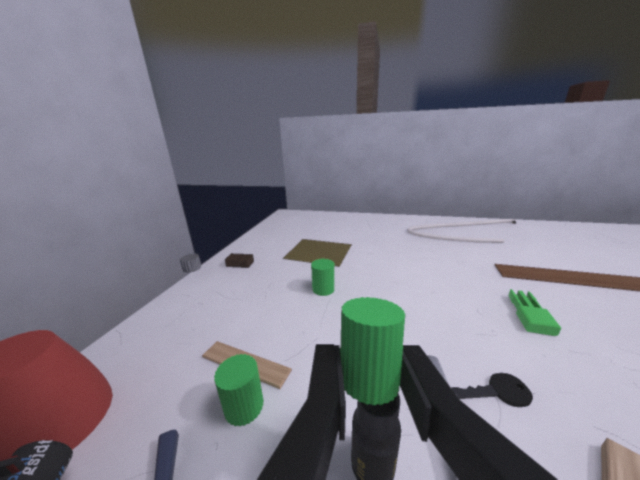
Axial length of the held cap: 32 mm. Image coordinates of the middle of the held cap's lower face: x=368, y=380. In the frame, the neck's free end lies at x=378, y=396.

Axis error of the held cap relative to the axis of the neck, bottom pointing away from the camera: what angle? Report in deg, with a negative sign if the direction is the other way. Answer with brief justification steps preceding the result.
Bottom at x=368, y=380
30 mm back along its center line: x=372, y=313
If it were straight, that would be at x=372, y=323
The difference has a component of 11.3 px farther from the camera
At about 1.76 px/mm, that's 11.3 / 1.76 = 6.4 mm
Its upper end leans asin(6.4 / 30) = 12° that way, so its bottom points closer to the camera
Answer: -12
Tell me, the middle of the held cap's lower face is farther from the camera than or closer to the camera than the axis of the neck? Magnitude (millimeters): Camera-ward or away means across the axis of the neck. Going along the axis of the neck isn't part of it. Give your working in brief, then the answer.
Bottom at x=368, y=380, neck at x=378, y=396
Gap along the axis ≈ 11.4 mm
Pushed straight on, it lands at x=367, y=398
Its miss has a component of 5.2 px closer to the camera
Scale that way ≈ 2.17 px/mm
Offset = 5.2 / 2.17 = 2.4 mm
Answer: closer, 2.4 mm
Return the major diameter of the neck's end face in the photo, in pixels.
46 px
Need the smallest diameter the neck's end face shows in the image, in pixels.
37 px
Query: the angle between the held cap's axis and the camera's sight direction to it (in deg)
51°
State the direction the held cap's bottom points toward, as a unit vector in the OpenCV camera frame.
[-0.01, 0.98, 0.19]
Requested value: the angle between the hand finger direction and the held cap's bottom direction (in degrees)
90°
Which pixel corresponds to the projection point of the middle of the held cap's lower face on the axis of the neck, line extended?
x=380, y=377
